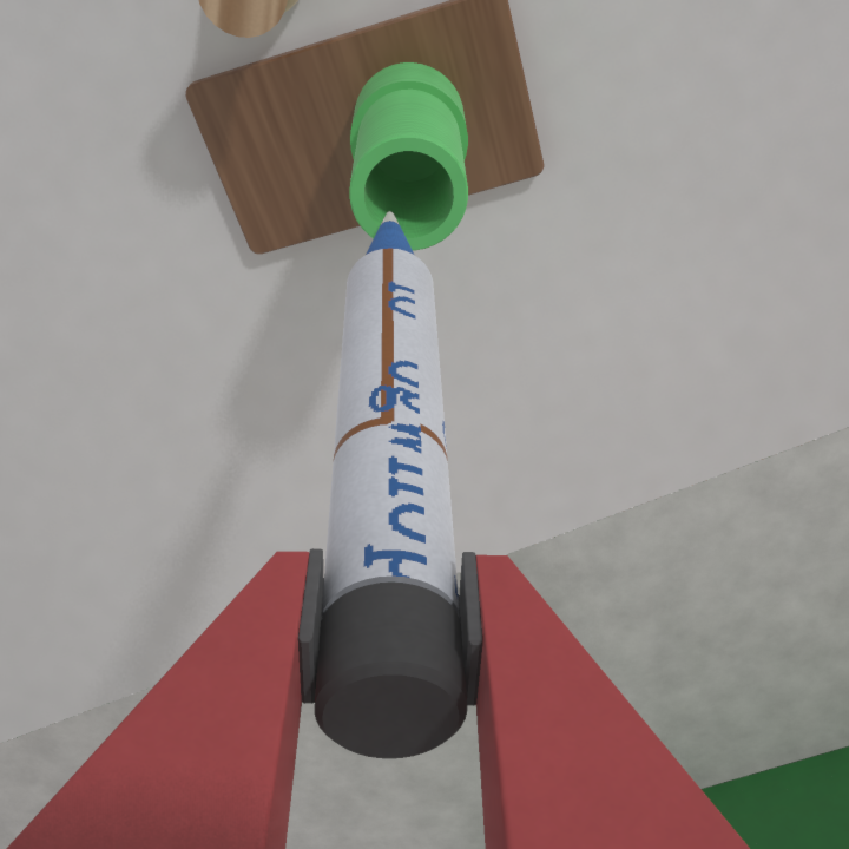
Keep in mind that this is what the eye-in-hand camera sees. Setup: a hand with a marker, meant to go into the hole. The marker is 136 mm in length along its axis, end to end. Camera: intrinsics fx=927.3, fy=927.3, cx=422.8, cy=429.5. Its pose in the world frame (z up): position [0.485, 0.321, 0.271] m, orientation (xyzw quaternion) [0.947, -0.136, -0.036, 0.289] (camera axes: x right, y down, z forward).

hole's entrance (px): (408,195)
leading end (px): (389,215)
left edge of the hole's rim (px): (364,194)
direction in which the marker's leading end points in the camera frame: [-0.03, -0.60, 0.80]
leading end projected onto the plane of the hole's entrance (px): (390,212)
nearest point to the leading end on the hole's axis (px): (408,198)
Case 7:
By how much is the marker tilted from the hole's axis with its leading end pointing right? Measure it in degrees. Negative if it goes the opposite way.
-1
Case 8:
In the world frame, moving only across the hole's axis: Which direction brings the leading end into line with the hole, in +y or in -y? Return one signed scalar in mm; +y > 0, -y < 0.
2.7
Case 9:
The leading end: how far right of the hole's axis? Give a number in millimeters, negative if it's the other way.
-4.2
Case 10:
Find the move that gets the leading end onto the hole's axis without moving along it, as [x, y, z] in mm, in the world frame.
[5.3, 2.7, 0.0]
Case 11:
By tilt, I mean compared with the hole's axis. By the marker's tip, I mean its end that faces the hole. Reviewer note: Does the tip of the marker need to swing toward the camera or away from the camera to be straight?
The tip needs to swing 3° away from the camera.
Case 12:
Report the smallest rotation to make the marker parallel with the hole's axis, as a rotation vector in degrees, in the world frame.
[-3, 0, 0]
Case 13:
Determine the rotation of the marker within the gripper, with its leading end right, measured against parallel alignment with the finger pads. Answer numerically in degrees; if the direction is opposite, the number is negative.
-1
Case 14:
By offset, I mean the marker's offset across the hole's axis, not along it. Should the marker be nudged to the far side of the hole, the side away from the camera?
No
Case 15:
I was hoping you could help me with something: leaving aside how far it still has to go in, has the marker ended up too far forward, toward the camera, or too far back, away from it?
back
